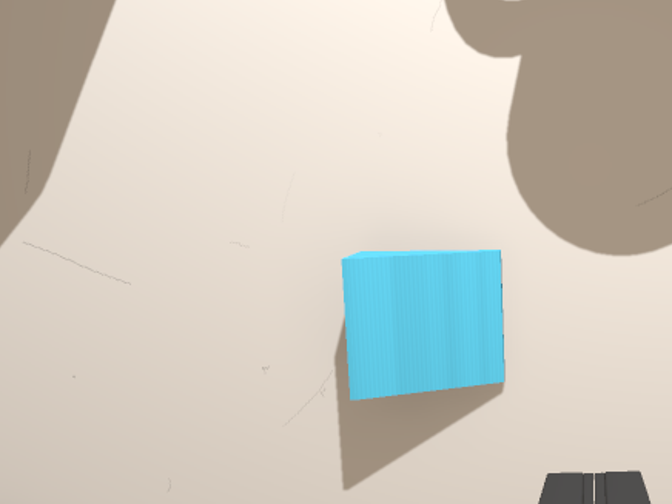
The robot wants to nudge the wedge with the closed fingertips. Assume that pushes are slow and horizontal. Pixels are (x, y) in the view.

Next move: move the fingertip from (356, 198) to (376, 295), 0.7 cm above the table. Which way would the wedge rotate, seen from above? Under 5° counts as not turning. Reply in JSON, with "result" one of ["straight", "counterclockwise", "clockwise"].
{"result": "counterclockwise"}
